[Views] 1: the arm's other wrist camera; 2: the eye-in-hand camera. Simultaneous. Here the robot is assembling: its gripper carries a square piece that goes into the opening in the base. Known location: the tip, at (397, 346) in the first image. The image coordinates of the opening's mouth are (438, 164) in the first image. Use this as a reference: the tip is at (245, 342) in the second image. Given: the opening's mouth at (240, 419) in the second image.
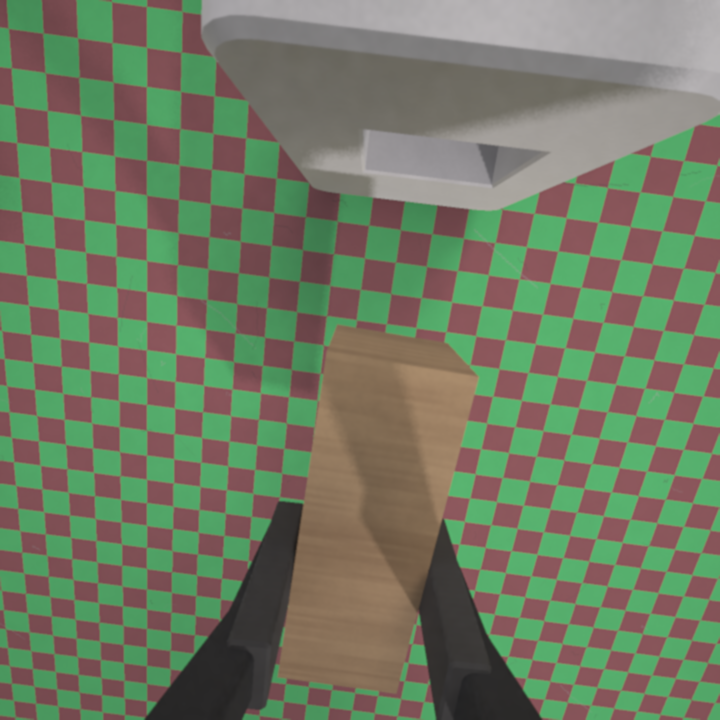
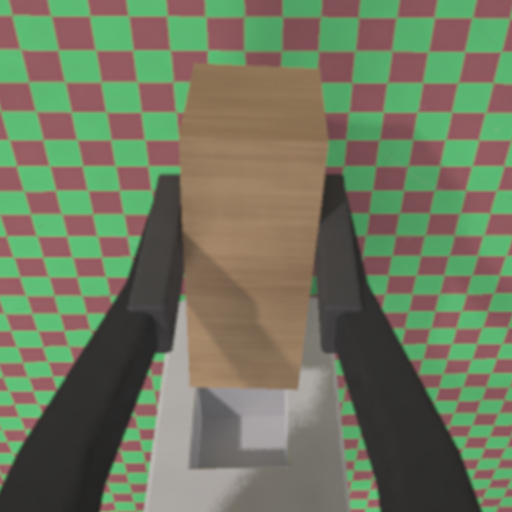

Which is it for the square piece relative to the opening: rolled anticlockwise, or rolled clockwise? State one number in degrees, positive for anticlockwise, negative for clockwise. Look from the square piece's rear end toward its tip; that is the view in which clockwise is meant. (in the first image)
-1.1
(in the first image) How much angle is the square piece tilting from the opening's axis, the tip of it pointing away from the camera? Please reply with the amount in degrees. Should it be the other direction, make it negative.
-0.8
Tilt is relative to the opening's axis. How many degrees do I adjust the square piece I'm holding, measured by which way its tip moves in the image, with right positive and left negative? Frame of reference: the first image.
-3.1°
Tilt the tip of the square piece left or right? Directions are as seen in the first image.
Left
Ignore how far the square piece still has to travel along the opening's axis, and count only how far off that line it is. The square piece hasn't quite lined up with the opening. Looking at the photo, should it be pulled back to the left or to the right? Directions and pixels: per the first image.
It should be pulled back to the right.
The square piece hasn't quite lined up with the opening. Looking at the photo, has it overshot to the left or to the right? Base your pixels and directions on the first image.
It has overshot to the left.
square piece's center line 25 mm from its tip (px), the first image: (374, 460)
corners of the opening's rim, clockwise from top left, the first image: (362, 130), (546, 152), (491, 187), (364, 172)
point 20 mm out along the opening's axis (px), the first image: (420, 282)
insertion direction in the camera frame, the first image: [0.12, -0.96, -0.24]
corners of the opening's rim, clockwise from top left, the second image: (197, 378), (284, 377), (287, 465), (189, 467)
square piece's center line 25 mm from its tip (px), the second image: (248, 273)
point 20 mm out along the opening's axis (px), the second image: (237, 378)
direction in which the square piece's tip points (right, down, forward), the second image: [-0.05, 0.82, 0.58]
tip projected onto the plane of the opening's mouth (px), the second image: (249, 414)
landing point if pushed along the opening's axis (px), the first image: (423, 164)
